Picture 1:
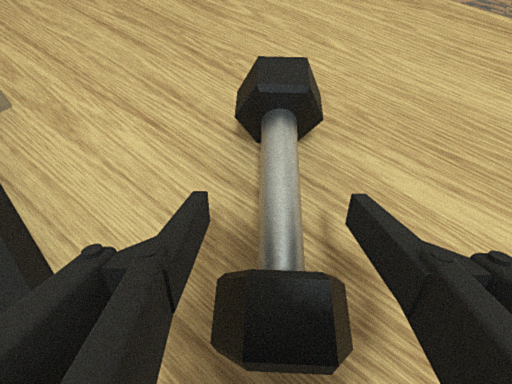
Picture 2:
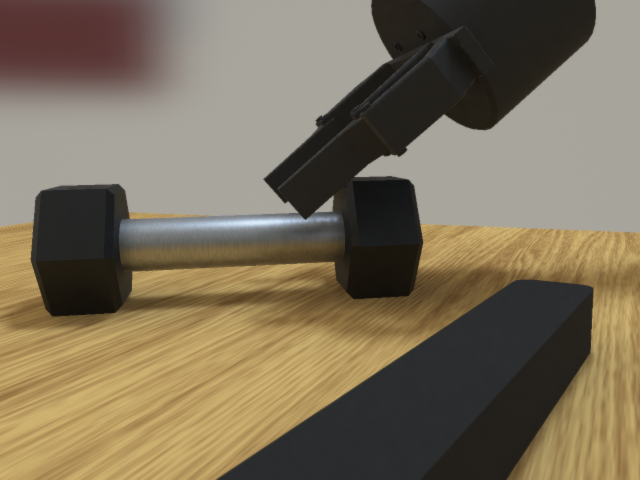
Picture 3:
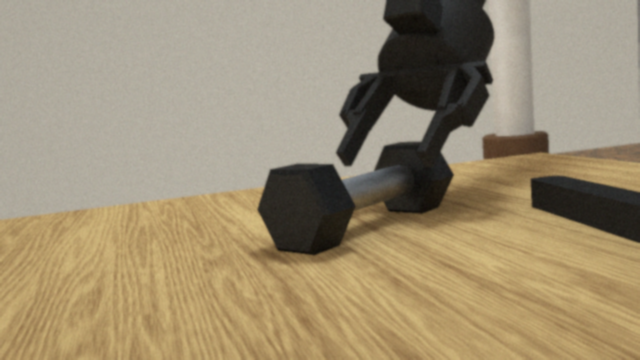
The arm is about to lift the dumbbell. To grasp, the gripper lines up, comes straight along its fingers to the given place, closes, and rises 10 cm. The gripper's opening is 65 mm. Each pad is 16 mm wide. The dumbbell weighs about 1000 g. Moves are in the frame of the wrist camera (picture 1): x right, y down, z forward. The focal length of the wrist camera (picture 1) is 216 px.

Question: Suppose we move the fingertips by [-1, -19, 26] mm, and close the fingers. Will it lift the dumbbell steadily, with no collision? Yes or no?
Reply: Yes

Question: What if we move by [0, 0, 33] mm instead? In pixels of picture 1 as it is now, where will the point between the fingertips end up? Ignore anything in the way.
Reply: [272, 204]

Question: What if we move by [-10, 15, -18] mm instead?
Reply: [257, 250]

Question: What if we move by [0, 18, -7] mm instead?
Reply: [280, 251]

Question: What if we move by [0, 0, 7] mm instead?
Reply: [277, 207]

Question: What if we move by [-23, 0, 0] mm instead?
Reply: [228, 208]

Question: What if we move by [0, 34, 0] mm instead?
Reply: [278, 279]
